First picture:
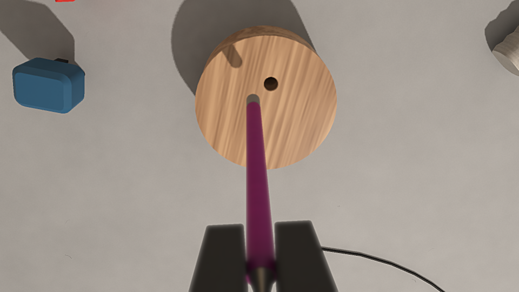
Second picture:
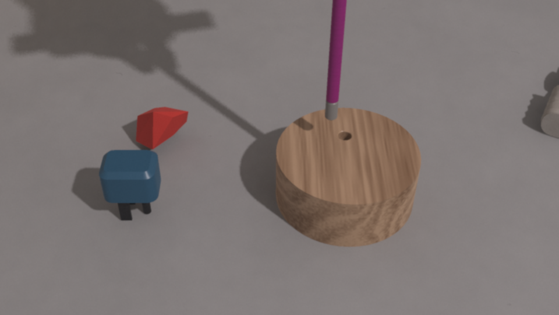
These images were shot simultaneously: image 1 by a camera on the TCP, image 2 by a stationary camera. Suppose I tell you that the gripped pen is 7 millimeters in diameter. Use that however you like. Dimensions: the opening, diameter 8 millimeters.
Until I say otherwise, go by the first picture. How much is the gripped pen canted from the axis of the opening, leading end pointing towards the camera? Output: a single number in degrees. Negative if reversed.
0
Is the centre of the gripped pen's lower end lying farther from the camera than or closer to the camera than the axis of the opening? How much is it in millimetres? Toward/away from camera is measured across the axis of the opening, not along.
Farther, 1.6 mm
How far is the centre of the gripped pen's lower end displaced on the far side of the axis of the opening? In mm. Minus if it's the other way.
+1.6
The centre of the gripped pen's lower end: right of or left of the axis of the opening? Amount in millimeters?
Left, 10.6 mm
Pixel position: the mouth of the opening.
(270, 83)
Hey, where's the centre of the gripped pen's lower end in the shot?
(253, 99)
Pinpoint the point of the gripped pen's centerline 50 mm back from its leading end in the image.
(255, 142)
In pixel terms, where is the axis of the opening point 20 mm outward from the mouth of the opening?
(273, 95)
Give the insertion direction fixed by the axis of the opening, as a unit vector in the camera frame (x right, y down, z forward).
[-0.03, -0.45, 0.89]
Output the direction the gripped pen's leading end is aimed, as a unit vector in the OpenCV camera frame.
[-0.03, -0.45, 0.89]
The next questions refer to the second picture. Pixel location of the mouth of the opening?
(344, 135)
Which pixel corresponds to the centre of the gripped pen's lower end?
(330, 117)
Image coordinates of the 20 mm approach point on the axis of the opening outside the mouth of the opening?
(347, 108)
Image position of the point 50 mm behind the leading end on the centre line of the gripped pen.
(336, 41)
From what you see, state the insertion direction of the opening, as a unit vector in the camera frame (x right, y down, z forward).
[-0.01, 0.74, 0.67]
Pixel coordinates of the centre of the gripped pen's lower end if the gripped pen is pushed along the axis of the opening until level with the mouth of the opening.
(329, 141)
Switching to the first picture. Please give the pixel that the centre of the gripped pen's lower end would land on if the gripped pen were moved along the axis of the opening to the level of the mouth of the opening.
(252, 89)
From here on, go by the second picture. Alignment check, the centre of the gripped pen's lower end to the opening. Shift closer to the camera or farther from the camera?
Farther
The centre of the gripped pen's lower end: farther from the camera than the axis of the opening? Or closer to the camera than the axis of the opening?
Closer
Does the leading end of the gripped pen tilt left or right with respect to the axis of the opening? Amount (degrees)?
0 degrees
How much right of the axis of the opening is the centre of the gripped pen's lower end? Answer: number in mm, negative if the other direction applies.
-8.7
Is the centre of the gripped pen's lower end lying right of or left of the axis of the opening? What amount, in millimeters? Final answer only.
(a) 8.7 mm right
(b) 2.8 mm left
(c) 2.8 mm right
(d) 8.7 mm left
d
